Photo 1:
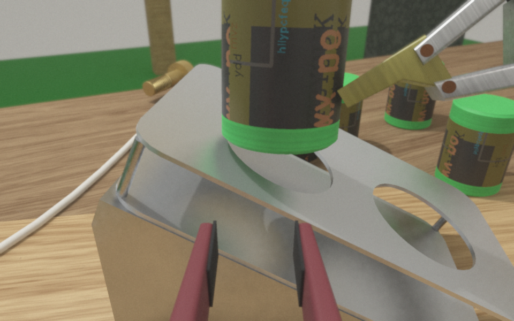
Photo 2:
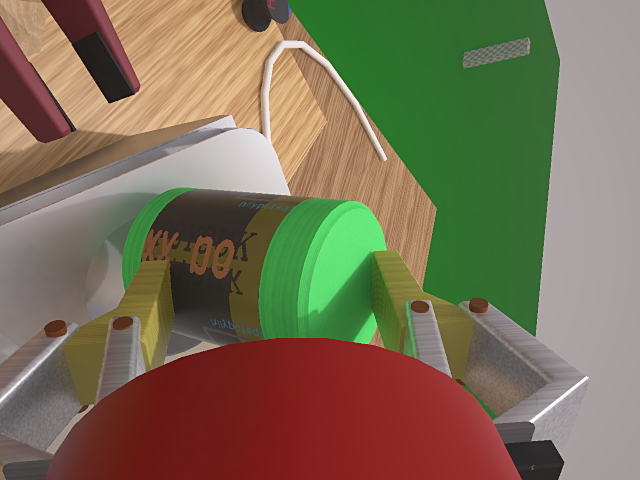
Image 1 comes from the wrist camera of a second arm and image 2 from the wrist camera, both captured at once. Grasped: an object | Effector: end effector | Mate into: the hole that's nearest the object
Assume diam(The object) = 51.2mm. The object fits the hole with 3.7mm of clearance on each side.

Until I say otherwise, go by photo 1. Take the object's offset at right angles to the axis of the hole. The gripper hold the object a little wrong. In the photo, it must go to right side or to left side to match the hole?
Right side
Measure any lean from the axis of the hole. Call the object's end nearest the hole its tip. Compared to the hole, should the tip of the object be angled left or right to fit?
Left.
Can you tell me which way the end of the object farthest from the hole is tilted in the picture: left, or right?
Left
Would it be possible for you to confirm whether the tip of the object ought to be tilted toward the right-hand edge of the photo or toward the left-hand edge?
It ought to be tilted toward the left-hand edge.
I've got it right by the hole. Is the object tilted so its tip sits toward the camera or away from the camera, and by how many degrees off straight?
Tip toward the camera, 5°
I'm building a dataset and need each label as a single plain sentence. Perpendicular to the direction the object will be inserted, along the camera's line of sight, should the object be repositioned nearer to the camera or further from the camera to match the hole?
It should be repositioned further from the camera.
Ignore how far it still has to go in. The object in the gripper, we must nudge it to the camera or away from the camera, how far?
Away from the camera, 13.0 mm.
